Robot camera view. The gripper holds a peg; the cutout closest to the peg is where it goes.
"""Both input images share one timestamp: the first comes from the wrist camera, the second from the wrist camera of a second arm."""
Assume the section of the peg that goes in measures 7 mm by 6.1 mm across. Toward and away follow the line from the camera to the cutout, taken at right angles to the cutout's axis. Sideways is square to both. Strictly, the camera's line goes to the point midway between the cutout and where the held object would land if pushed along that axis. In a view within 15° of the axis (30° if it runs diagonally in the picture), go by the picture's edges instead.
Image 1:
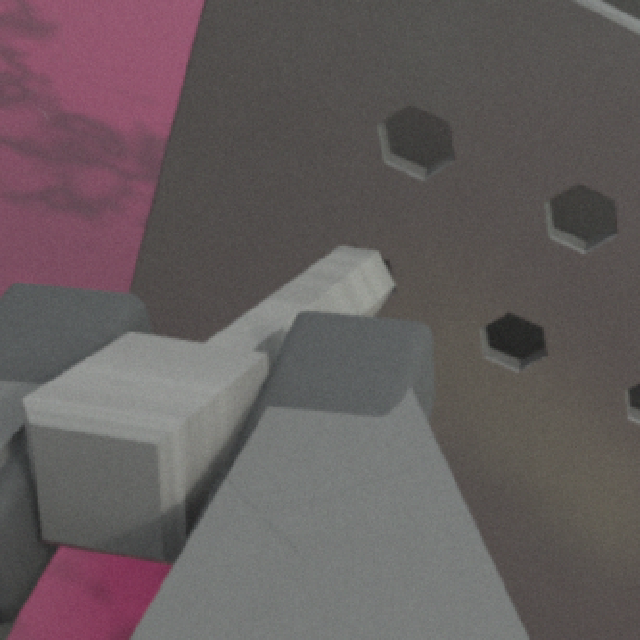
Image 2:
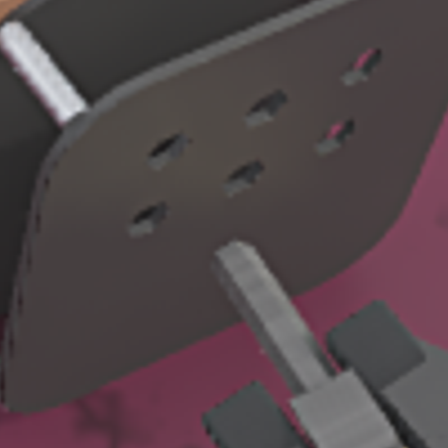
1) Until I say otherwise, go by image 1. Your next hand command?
Swing the peg's rear end 12° right and 12° away from the camera, pivoting on its tip. Roll it 22° clockwise, as seen from its rear end. Shift the peg 0.005 m towards the camera. Then push it straight in.
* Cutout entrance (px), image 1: (416, 143)
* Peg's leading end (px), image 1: (360, 278)
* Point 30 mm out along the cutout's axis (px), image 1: (343, 311)
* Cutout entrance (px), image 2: (167, 151)
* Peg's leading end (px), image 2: (230, 256)
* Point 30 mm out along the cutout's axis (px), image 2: (286, 298)
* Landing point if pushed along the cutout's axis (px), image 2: (162, 171)
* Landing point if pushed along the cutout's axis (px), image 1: (400, 184)
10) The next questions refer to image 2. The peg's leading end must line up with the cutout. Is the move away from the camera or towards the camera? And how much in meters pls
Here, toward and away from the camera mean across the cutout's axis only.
0.005 m towards
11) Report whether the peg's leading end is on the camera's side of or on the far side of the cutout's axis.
Far side
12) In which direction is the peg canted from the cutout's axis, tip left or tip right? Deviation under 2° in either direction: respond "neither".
Right
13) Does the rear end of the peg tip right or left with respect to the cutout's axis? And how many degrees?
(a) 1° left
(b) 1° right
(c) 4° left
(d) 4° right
c
